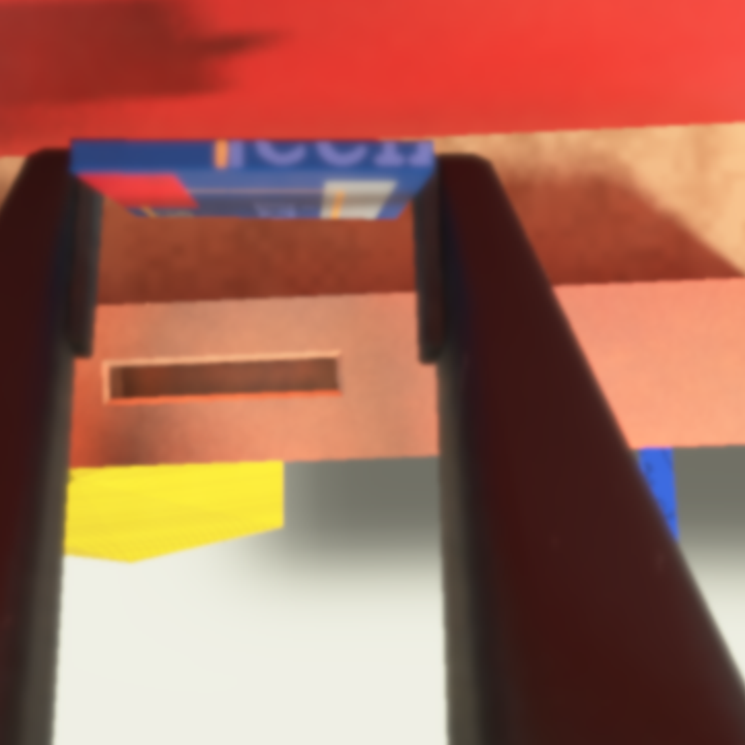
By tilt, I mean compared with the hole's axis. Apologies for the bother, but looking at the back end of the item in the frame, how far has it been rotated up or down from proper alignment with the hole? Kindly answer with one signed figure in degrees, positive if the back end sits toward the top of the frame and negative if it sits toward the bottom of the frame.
-2.2°

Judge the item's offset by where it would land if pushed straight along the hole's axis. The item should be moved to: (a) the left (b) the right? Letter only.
a

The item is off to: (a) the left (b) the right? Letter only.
b

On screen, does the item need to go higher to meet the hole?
No

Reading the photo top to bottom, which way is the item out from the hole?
Toward the top

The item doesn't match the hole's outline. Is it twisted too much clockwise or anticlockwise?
clockwise

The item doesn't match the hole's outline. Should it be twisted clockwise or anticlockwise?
anticlockwise

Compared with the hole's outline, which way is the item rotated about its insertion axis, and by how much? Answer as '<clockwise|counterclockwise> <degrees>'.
clockwise 3.2
